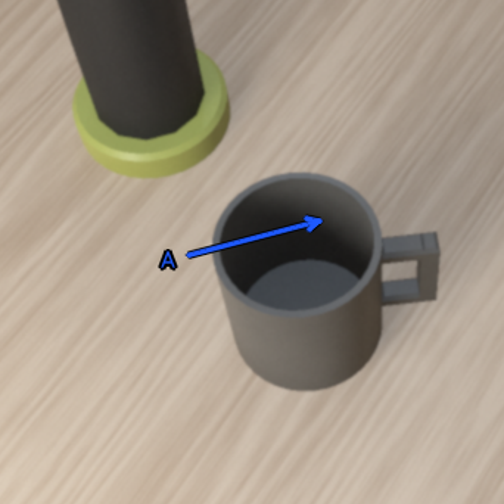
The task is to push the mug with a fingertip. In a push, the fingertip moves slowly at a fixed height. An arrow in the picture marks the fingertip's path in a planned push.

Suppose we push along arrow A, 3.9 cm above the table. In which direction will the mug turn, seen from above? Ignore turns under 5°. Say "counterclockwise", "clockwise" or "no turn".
clockwise
